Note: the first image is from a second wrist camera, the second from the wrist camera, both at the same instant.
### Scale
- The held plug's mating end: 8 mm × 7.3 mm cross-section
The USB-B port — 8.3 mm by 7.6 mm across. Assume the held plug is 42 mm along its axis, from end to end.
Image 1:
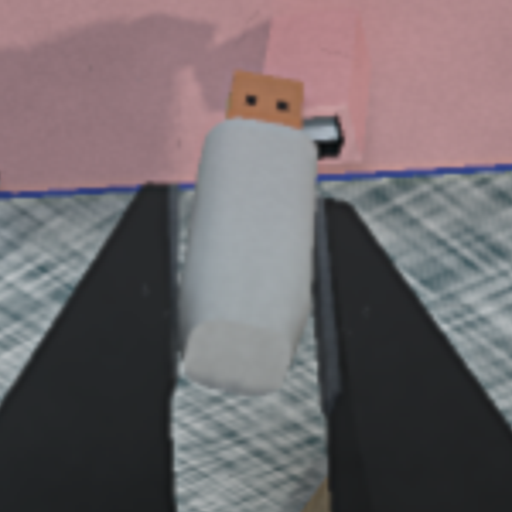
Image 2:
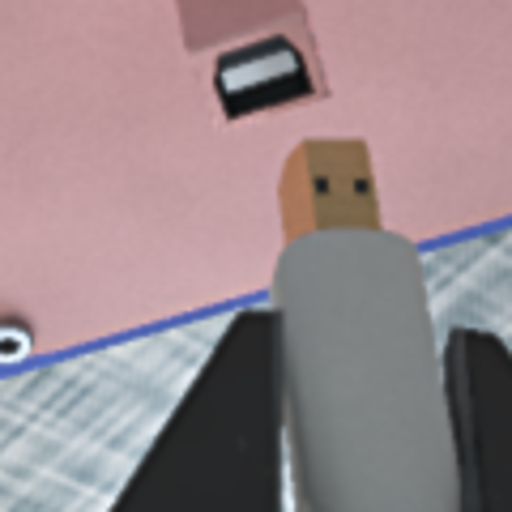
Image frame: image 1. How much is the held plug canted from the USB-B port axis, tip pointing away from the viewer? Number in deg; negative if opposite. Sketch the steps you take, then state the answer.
If it were straight, the held plug would be seen about 46° from end-on
It's seen about 36° from end-on
Its rear end leans 46 - 36 = 10° toward the viewer, so its tip points away from the viewer
Answer: 10
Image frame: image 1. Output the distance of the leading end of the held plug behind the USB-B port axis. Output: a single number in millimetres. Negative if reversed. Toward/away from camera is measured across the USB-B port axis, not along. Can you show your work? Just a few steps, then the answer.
Image 1: tip at [263, 99], USB-B port at [309, 139]
Image 2: tip at [326, 162], USB-B port at [260, 76]
Let g be the gap along the axis, d the offset away from image 1's camera, and s the offset to the right in image 1
s ≈ -6.0 mm
In image 1 it looks -3.9 mm out along the axis: 0.74 g + 0.67 d + 0.02 s = -3.9
In image 2 it looks 9.1 mm out along the axis: 0.62 g - 0.77 d - 0.17 s = 9.1
Solving: g = 2.5 mm, d = -8.4 mm
Answer: -8.4
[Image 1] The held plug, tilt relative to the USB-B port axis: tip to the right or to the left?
left
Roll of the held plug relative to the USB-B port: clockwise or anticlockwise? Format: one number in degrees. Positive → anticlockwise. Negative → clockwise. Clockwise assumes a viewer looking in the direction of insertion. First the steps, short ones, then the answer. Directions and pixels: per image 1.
Across its tip, its midline runs from [229, 93] to [297, 105]
Matched to the USB-B port, that would run from [229, 104] to [297, 94]
So it's rolled about 23° clockwise
Answer: -23
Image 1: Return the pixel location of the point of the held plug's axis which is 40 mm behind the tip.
[238, 344]
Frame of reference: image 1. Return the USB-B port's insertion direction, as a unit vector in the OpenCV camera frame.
[0.23, -0.76, 0.60]
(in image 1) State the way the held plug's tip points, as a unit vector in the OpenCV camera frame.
[0.20, -0.64, 0.74]
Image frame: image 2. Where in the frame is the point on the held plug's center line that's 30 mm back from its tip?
[368, 447]
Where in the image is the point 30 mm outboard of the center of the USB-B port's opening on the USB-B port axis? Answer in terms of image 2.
[315, 313]
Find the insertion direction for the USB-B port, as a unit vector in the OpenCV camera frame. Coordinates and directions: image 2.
[-0.06, -0.71, 0.70]
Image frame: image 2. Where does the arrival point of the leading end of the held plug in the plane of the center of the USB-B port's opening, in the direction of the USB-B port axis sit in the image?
[322, 145]
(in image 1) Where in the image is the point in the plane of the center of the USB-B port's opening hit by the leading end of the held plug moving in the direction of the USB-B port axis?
[265, 84]
